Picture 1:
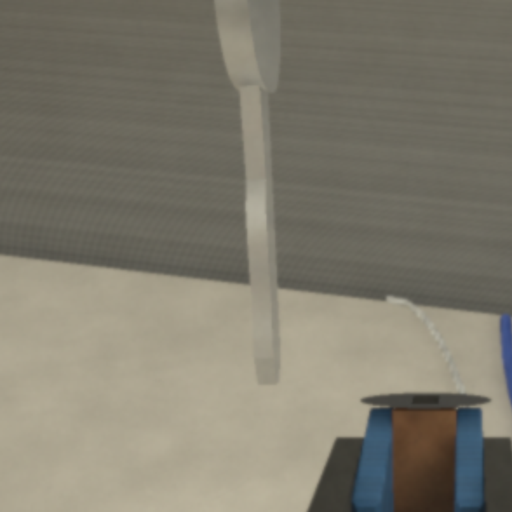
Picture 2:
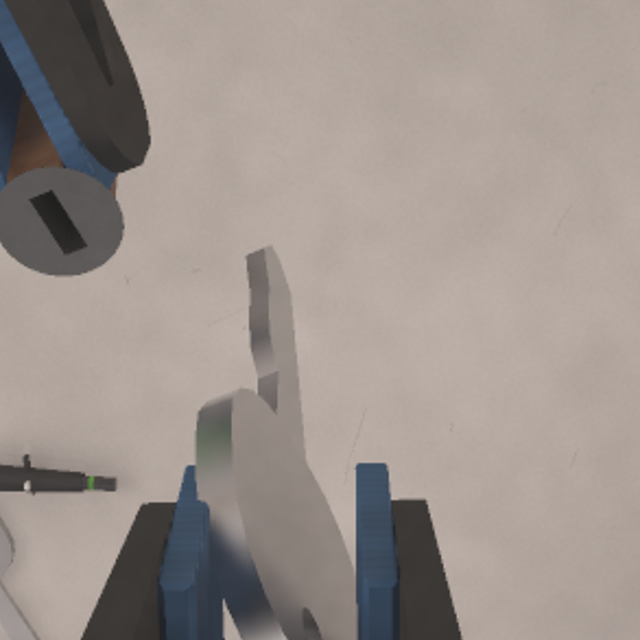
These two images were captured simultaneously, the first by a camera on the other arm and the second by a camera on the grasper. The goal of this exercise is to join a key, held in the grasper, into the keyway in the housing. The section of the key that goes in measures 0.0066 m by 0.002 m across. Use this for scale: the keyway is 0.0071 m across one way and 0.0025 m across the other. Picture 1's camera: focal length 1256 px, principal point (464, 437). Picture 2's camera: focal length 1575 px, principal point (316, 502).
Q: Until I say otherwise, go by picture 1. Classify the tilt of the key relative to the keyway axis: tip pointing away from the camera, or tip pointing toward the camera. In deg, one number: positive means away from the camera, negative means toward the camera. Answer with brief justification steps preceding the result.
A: If it were straight, the key would be seen about 84° from end-on
It's seen about 84° from end-on
Its back end leans 84 - 84 = 0°
=> 0

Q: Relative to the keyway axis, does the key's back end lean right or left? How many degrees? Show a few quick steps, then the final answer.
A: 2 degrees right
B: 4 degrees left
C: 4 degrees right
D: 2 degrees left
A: Tip at (268, 383)
30 mm back along its center line: (253, 88)
If it were straight, that would be at (262, 89)
The difference has a component of 8.1 px left
At about 9.98 px/mm, that's 8.1 / 9.98 = 0.8 mm
Its back end leans asin(0.8 / 30) = 2° that way, so its tip points right
=> D

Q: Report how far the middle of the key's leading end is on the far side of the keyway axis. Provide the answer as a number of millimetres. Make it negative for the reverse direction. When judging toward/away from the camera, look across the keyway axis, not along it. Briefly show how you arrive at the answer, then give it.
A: Picture 1: tip at (268, 383), keyway at (425, 400)
Picture 2: tip at (266, 256), keyway at (58, 222)
Let g be the gap along the axis, d the offset away from picture 1's camera, and s the offset to the right in picture 1
s ≈ -15.6 mm
In picture 1 it looks 1.8 mm out along the axis: 0.99 g + 0.11 d + 0.01 s = 1.8
In picture 2 it looks 20.5 mm across the axis (right is positive): 0.65 d - 0.76 s = 20.5
Solving: g = 0.5 mm, d = 13.3 mm
=> +13.3

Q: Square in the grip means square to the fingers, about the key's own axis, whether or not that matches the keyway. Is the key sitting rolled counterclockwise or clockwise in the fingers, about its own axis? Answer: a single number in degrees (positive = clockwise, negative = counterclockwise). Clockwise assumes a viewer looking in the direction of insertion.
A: -23
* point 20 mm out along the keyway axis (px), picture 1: (424, 187)
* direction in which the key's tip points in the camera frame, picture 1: [0.03, 0.99, 0.15]
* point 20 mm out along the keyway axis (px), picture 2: (42, 351)
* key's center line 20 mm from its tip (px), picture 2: (275, 381)
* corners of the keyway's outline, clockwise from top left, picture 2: (28, 198), (52, 189), (88, 246), (65, 255)
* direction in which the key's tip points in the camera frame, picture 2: [-0.07, -0.68, 0.73]
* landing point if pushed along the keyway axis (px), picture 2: (266, 253)
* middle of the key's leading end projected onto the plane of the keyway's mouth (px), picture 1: (268, 387)

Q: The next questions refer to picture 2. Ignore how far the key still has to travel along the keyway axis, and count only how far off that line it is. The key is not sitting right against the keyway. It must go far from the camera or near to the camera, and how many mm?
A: Near to the camera, by 2.2 mm.
